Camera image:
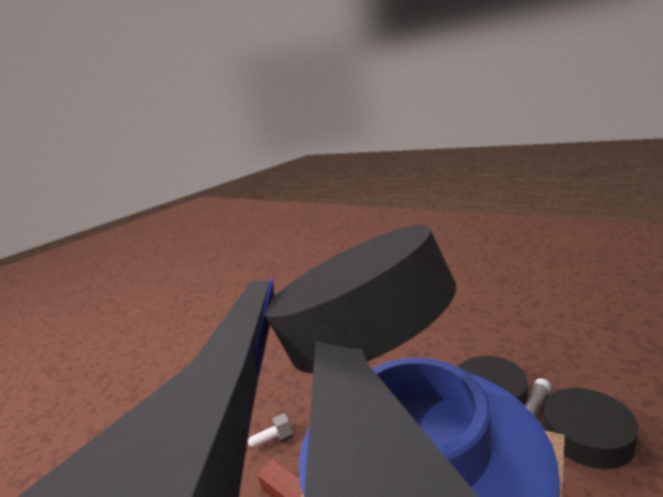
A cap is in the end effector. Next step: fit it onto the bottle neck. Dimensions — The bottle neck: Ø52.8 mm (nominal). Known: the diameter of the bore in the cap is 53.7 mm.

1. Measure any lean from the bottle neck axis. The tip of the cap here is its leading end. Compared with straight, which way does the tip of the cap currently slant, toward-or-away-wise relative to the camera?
Toward the camera
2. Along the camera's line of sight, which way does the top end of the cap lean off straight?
Away from the camera
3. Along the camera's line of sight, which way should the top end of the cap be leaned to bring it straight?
Toward the camera
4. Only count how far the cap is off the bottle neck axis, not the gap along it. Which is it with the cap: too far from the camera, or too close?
Too close to the camera, 7.1 mm.
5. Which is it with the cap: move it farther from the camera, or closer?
Move it farther from the camera, 7.1 mm.
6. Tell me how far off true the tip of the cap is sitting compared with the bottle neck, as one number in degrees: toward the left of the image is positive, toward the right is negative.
-18°
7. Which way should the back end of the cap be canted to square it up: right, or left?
It should be canted right.
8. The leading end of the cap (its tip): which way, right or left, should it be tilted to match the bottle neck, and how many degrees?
Left, 18°
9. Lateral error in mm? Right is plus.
-10.5 mm
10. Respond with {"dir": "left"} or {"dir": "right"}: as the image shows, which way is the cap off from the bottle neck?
{"dir": "left"}
